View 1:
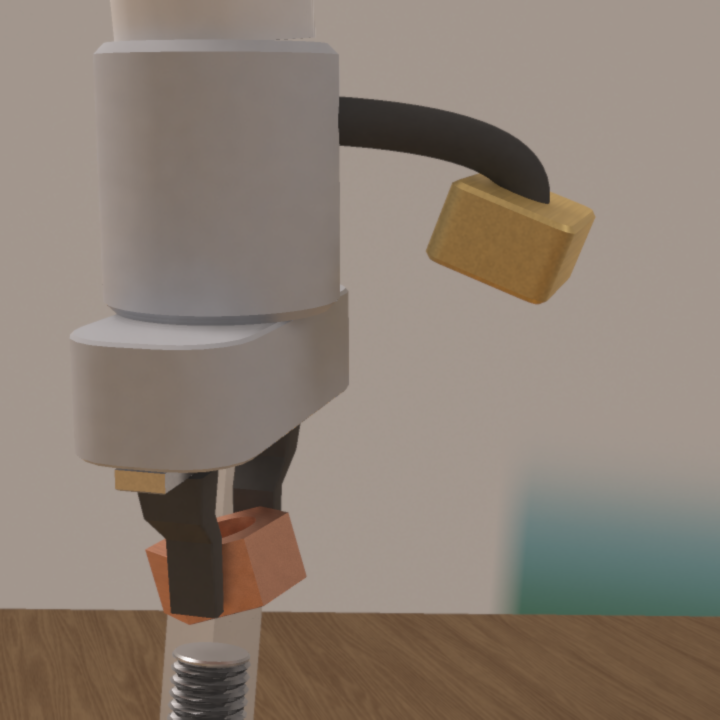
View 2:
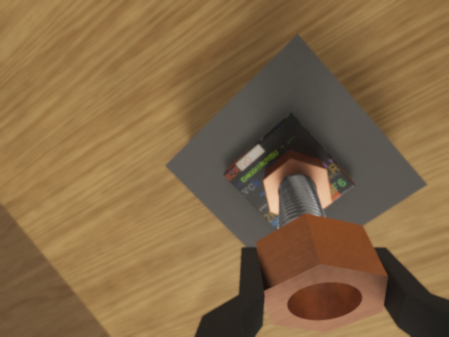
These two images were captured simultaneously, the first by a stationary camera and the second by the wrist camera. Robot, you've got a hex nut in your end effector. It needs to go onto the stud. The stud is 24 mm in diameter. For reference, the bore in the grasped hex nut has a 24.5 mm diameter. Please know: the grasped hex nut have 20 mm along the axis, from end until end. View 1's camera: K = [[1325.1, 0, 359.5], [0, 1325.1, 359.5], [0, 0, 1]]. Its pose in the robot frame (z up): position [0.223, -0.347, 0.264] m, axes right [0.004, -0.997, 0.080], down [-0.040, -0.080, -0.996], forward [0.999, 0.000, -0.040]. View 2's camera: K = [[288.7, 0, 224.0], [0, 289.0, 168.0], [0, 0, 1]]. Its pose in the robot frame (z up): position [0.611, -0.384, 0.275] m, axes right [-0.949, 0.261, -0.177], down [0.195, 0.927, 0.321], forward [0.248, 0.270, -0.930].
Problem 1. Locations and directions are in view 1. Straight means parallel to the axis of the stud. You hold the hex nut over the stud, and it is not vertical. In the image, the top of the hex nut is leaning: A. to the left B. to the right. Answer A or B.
A
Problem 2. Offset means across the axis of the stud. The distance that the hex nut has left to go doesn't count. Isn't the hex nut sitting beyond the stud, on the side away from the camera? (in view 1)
No
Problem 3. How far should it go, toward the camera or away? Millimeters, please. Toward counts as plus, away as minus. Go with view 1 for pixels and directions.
-2 mm
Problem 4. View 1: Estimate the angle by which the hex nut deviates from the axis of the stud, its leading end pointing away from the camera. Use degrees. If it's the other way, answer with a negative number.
3
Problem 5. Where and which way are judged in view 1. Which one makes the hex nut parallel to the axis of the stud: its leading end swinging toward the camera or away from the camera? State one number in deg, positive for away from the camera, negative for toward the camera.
-3
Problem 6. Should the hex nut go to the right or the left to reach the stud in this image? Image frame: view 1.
The left
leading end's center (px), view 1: (235, 595)
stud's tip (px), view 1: (212, 651)
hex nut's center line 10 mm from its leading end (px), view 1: (226, 564)
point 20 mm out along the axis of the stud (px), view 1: (217, 585)
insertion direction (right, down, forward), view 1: [-0.08, 1.00, 0.04]
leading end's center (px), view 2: (310, 251)
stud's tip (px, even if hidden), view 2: (304, 239)
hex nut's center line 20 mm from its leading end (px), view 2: (323, 301)
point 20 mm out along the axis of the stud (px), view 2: (308, 268)
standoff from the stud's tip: 18 mm
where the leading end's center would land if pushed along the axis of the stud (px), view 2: (306, 228)
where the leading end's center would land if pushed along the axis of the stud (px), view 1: (230, 654)
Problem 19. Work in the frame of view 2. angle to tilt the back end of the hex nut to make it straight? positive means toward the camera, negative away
+20°
